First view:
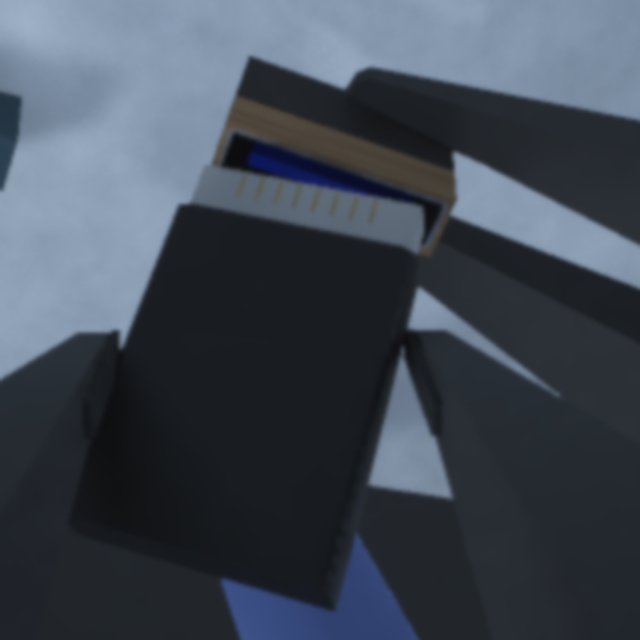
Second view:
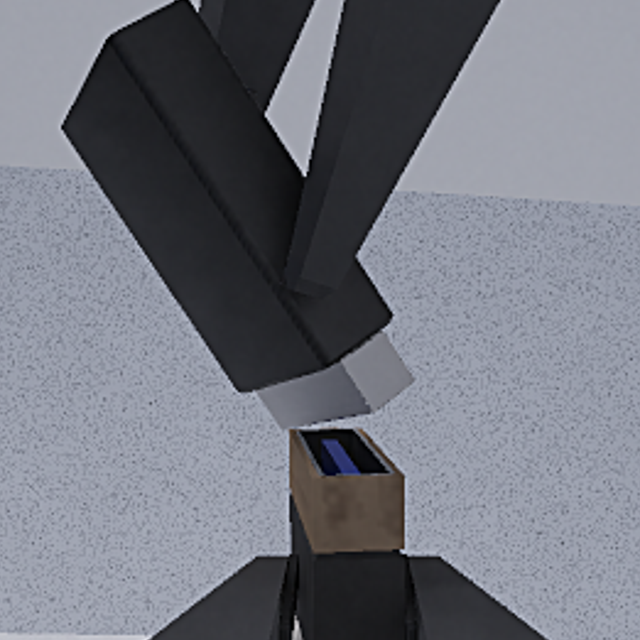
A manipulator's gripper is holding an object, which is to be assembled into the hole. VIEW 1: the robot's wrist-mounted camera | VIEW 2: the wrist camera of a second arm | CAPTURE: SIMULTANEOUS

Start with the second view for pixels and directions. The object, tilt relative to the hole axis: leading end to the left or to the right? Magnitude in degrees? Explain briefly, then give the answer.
Leading end at [343, 408]
30 mm back along its center line: [208, 204]
If it were straight, that would be at [340, 164]
The difference has a component of 132.7 px to the left
At about 8.24 px/mm, that's 132.7 / 8.24 = 16.1 mm
Its rear end leans asin(16.1 / 30) = 32° that way, so its leading end points to the right
Answer: 32 degrees right

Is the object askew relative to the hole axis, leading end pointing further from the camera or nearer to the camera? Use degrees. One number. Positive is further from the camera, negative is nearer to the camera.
3

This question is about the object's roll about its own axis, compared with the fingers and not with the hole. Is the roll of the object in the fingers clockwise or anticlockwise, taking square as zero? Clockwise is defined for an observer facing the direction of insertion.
Anticlockwise

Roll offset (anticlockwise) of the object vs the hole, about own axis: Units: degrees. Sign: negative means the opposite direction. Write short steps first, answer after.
Across its leading end, its midline runs from [323, 423] to [362, 393]
Matched to the hole, that would run from [321, 423] to [365, 393]
So it's rolled about 20° anticlockwise
Answer: 20

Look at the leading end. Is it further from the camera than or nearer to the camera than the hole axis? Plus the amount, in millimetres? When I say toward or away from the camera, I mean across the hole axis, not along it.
2.5 mm further

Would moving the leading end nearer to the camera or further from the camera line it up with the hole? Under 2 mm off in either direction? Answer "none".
Nearer
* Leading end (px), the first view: [313, 196]
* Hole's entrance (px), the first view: [330, 189]
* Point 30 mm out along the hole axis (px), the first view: [313, 316]
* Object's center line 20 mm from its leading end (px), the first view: [270, 329]
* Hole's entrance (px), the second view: [339, 449]
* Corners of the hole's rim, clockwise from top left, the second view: [299, 430], [352, 429], [390, 473], [323, 475]
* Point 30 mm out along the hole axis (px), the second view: [337, 202]
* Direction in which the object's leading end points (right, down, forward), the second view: [0.54, 0.83, 0.12]
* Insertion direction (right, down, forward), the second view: [0.01, 1.00, 0.09]
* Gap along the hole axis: 4.8 mm
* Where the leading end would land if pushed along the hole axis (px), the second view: [343, 446]
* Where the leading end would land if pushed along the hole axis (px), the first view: [315, 179]

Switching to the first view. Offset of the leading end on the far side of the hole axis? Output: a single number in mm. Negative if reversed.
-1.2

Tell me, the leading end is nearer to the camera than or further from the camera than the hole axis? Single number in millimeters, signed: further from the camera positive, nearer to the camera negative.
-1.2
